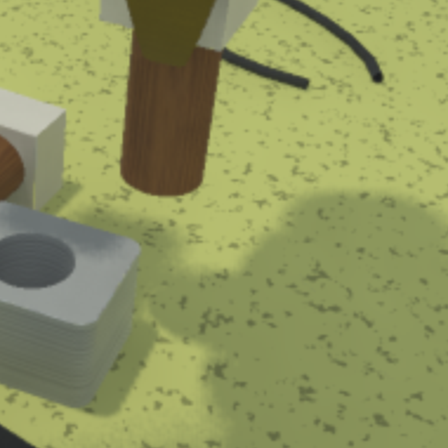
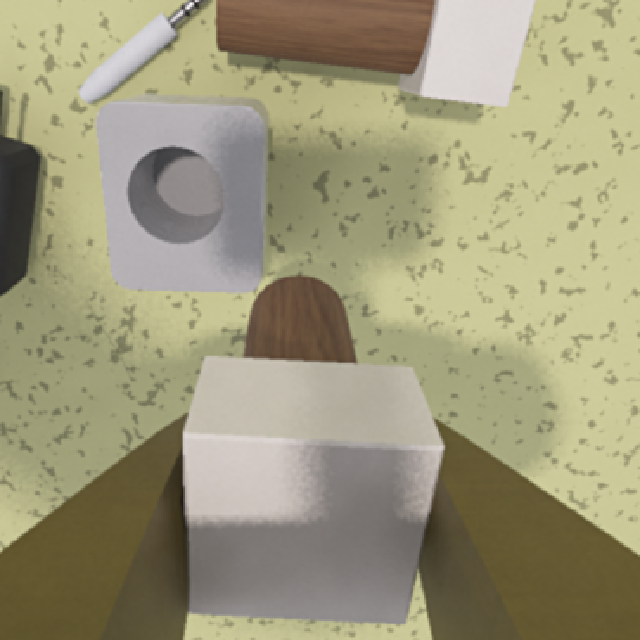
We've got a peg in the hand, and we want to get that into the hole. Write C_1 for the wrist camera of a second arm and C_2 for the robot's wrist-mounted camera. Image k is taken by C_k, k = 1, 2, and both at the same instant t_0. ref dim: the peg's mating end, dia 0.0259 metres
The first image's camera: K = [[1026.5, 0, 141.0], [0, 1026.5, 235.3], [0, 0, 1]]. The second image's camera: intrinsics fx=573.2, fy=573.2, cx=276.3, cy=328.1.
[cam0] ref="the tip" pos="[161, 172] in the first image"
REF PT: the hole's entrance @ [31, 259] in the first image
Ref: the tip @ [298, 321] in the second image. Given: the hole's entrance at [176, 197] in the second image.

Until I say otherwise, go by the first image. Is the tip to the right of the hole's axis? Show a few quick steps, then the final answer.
Tip at [161, 172], hole at [31, 259]
Gap along the axis ≈ 19.6 mm
Pushed straight in, it lands at [155, 223]
Its miss has a component of 120.9 px right
Scale that way ≈ 3.23 px/mm
Offset = 120.9 / 3.23 = 37.4 mm
Answer: Yes

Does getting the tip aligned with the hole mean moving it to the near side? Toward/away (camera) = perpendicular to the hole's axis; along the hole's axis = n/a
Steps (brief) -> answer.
The first image: tip at [161, 172], hole at [31, 259]
The second image: tip at [298, 321], hole at [176, 197]
Let g be the gap along the axis, d the offset away from the first image's camera, and s the offset to the right in the first image
s ≈ 37.4 mm
In the first image it looks 28.0 mm out along the axis: 0.78 g + 0.62 d - 0.05 s = 28.0
In the second image it looks 4.3 mm out along the axis: 0.28 g - 0.83 d + 0.48 s = 4.3
Solving: g = 19.9 mm, d = 23.2 mm
Answer: Yes
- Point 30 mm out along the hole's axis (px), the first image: [33, 176]
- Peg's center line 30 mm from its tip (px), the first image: [172, 86]
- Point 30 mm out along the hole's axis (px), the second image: [152, 225]
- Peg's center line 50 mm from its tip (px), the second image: [301, 433]
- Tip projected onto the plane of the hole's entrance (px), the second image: [297, 293]

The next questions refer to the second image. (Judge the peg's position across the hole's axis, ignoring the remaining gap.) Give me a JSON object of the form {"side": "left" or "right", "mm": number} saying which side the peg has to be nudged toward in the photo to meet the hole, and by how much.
{"side": "left", "mm": 40.3}

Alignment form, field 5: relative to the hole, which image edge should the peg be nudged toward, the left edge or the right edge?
Left edge
